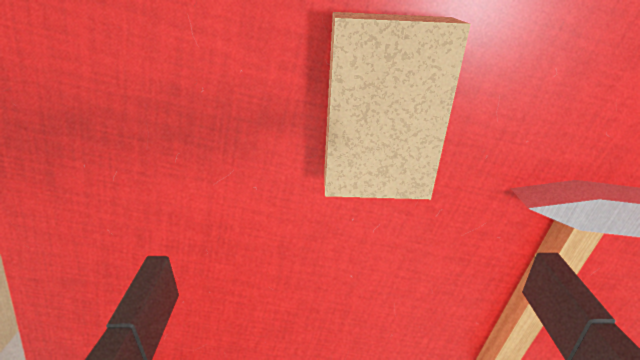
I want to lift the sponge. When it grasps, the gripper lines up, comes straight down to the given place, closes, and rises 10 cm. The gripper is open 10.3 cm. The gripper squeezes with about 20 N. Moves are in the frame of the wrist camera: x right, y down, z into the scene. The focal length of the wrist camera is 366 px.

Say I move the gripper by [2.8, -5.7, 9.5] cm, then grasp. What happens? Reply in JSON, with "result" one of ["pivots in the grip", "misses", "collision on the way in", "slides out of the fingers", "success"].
{"result": "misses"}

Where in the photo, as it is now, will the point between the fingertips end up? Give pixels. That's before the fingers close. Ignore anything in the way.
[388, 125]

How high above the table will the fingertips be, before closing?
3.4 cm

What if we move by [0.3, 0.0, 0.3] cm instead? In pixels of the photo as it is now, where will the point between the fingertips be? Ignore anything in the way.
[362, 271]
